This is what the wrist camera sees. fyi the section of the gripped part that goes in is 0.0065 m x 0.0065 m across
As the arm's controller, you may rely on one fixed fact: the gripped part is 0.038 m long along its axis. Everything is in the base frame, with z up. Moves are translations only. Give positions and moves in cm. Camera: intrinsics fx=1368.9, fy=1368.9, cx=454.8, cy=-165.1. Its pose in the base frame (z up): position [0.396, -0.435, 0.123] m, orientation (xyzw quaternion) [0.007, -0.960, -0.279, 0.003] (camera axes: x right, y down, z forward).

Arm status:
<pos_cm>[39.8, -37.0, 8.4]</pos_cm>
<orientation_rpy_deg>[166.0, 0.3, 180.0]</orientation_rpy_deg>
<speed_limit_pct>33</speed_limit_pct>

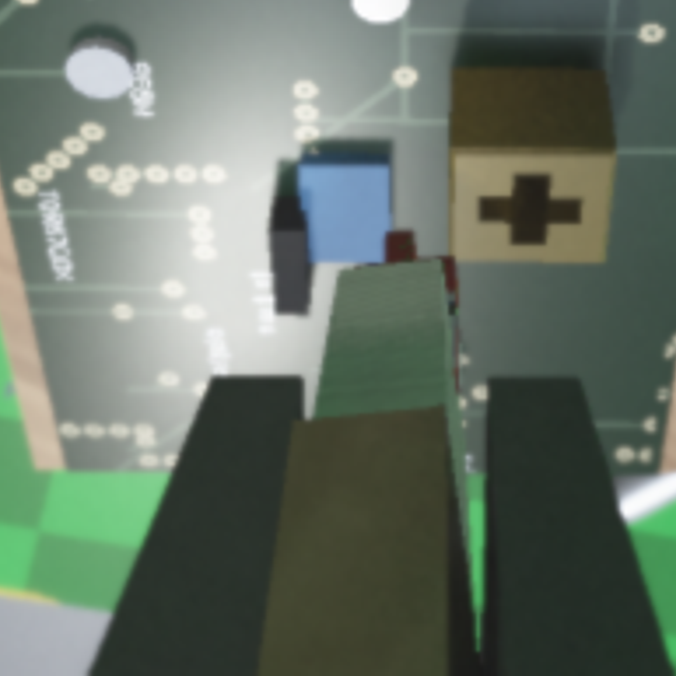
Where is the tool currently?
[39.8, -37.0, 8.4]
